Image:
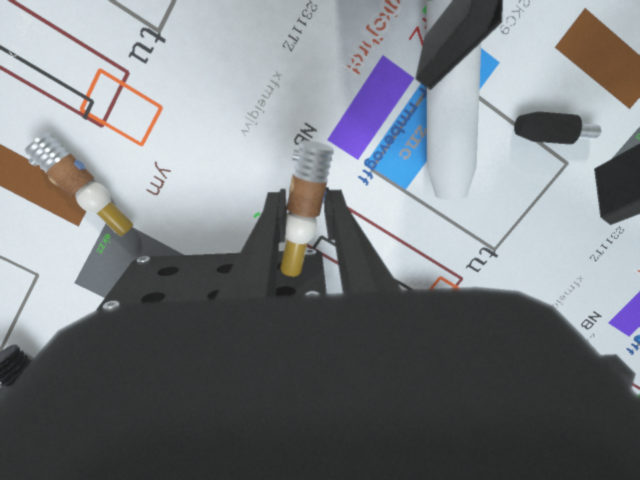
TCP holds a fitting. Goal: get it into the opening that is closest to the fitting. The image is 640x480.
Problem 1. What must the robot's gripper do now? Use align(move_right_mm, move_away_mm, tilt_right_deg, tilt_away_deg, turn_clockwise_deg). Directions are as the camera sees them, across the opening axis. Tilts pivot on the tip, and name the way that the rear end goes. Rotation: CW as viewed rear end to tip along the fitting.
align(-2.7, -0.2, -14, 1, 0)
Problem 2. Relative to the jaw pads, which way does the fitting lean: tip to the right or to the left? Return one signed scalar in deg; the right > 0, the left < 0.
-13.7
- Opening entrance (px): (284, 291)
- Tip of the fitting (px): (290, 271)
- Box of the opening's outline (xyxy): [272, 286, 295, 297]
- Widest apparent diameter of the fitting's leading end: 18 px
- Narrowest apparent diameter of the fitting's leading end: 8 px
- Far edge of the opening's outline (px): (284, 286)
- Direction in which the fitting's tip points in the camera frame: [-0.21, 0.91, 0.37]
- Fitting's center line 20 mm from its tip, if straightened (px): (287, 221)
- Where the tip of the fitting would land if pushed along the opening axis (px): (291, 290)
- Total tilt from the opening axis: 13.7°
